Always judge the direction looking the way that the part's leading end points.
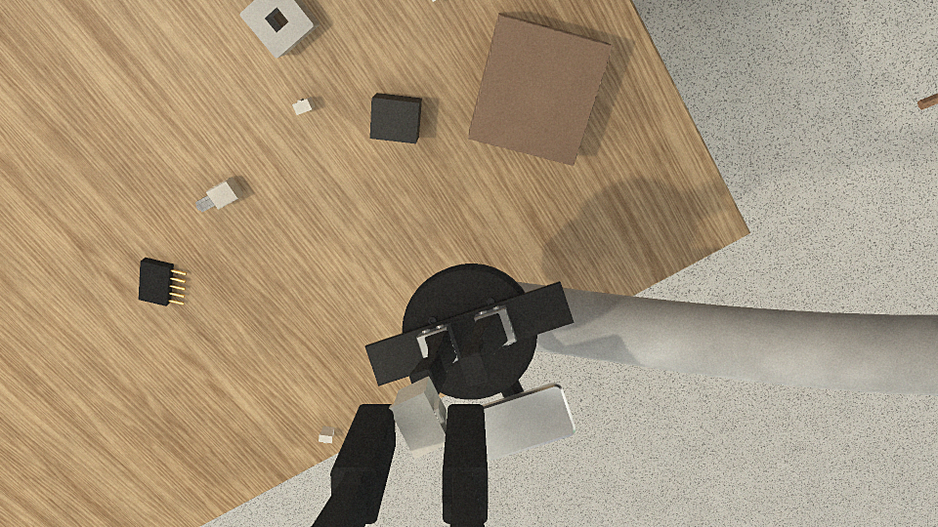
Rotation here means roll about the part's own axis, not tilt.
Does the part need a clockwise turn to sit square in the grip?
Yes
